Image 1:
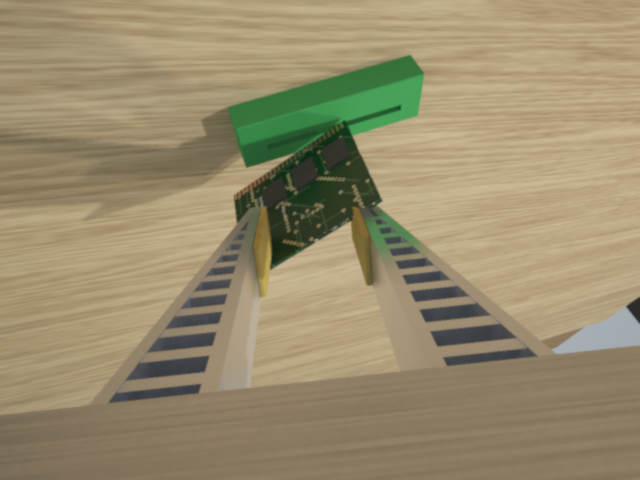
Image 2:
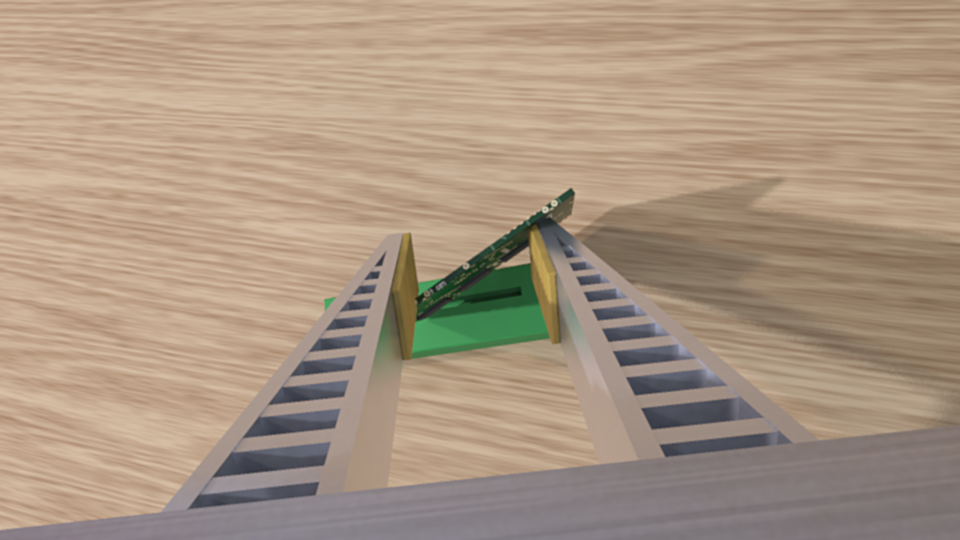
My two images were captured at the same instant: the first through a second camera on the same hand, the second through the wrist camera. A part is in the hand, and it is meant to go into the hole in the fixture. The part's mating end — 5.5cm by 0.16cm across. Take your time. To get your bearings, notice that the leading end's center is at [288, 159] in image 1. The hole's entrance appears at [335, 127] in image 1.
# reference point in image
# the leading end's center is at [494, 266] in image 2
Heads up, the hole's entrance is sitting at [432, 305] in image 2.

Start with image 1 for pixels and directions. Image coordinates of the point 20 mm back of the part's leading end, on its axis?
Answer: [296, 190]
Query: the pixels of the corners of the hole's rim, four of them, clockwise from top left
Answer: [267, 144], [401, 104], [400, 110], [268, 150]
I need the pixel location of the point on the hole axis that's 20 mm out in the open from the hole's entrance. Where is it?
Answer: [354, 162]
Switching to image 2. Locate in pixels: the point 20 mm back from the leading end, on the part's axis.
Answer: [487, 264]
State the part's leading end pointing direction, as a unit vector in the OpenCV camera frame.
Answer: [0.11, 0.02, 0.99]
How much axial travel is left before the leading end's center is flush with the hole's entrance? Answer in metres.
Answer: 0.0015 m
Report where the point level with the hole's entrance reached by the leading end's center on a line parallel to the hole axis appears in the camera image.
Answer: [495, 267]
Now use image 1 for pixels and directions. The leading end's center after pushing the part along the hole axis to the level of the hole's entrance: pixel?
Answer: [287, 157]
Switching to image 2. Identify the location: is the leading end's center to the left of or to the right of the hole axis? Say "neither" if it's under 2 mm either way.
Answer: Right
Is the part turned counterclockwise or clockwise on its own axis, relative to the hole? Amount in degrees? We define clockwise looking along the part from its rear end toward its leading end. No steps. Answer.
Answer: 26° counterclockwise
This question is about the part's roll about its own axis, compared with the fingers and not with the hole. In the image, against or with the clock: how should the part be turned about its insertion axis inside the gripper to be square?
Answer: with the clock
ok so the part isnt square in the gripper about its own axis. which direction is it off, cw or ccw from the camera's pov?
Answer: ccw
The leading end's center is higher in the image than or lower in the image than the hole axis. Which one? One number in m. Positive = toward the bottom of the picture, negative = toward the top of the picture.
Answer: -0.0108
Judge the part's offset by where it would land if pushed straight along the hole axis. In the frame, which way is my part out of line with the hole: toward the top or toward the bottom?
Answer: top
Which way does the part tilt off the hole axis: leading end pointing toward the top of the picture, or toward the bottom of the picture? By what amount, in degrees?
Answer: 12° up
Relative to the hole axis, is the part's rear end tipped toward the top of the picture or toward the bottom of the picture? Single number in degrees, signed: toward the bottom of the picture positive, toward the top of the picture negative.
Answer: +12
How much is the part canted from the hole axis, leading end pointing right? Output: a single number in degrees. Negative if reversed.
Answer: -9
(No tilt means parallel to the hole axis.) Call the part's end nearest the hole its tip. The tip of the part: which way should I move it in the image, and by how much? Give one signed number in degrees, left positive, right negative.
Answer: -9°
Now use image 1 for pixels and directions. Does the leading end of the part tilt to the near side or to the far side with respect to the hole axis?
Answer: Far side
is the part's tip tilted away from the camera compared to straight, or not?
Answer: yes
